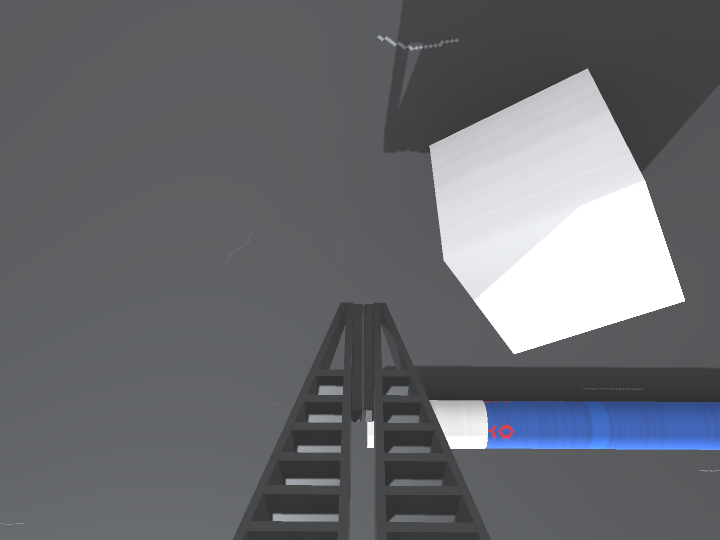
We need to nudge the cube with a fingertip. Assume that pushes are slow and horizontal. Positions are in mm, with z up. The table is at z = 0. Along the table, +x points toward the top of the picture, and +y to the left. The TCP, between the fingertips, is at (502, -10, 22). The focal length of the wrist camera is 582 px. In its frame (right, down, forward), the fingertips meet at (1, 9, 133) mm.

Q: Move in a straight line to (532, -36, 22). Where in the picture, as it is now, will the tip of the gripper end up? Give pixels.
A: (498, 214)

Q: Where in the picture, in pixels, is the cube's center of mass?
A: (549, 218)

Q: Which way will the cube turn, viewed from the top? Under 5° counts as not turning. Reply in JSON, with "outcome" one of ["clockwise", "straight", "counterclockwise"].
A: {"outcome": "clockwise"}

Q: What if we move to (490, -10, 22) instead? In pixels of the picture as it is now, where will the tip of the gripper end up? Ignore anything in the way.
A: (362, 341)
